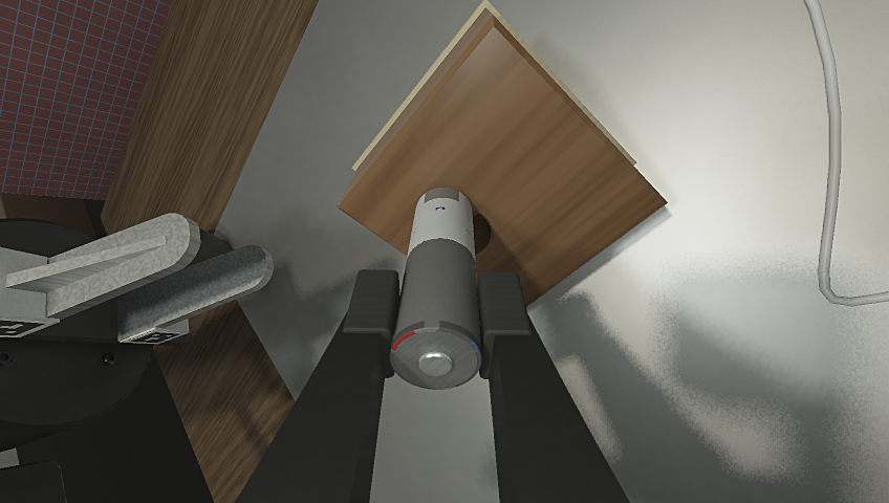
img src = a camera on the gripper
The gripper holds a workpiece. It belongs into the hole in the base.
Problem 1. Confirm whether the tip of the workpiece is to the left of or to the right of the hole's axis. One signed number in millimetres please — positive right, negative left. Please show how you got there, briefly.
Tip at (443, 212), hole at (463, 236)
Gap along the axis ≈ 2.0 mm
Pushed straight in, it lands at (444, 210)
Its miss has a component of 20.0 px left
Scale that way ≈ 2.61 px/mm
Offset = 20.0 / 2.61 = 7.7 mm
=> -7.7
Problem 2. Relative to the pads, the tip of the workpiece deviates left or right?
right
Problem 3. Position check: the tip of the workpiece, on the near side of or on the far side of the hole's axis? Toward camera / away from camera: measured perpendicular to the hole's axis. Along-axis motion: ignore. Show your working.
Tip at (443, 212), hole at (463, 236)
Gap along the axis ≈ 2.0 mm
Pushed straight in, it lands at (444, 210)
Its miss has a component of 25.5 px to the near side
Scale that way ≈ 2.26 px/mm
Offset = 25.5 / 2.26 = 11.3 mm
=> near side
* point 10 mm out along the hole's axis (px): (464, 250)
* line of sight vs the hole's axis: 32 deg
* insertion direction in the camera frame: [0.03, -0.56, 0.83]
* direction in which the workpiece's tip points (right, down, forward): [0.03, -0.56, 0.83]
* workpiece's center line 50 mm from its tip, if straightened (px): (438, 302)
